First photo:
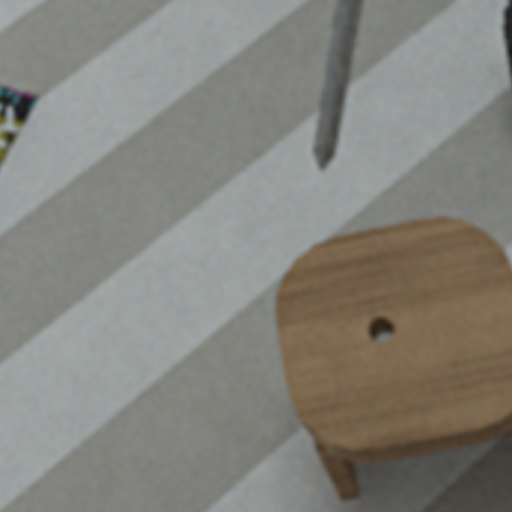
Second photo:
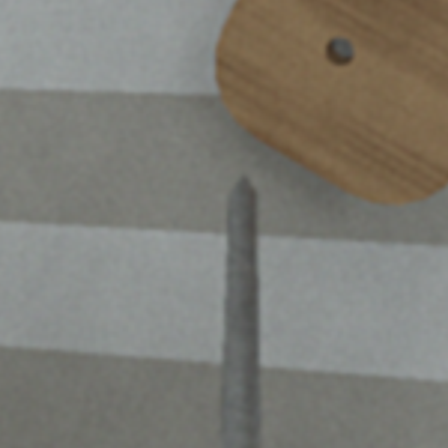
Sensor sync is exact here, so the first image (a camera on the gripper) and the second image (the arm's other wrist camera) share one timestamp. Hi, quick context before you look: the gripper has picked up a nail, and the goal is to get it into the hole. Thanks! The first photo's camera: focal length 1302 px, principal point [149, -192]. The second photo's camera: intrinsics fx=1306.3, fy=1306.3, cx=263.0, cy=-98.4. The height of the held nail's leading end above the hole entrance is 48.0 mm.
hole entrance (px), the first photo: [381, 329]
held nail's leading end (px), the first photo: [321, 170]
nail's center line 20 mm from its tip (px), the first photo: [337, 72]
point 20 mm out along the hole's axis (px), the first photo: [358, 265]
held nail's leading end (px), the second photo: [243, 177]
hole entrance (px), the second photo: [339, 51]
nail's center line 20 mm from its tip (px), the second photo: [242, 289]
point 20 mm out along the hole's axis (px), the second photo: [309, 89]
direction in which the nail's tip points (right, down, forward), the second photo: [-0.01, -0.25, 0.97]
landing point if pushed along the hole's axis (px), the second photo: [333, 62]
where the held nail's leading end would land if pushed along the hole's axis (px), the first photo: [383, 340]

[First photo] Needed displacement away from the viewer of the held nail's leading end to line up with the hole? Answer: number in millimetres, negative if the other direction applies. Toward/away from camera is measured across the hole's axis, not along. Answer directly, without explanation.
1.7

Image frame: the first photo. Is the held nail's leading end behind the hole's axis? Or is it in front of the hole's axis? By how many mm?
1.7 mm in front

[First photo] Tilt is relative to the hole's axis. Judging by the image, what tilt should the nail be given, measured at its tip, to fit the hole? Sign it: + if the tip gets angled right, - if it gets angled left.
16°

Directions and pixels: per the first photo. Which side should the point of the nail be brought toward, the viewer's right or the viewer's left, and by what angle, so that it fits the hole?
The viewer's right, 16°
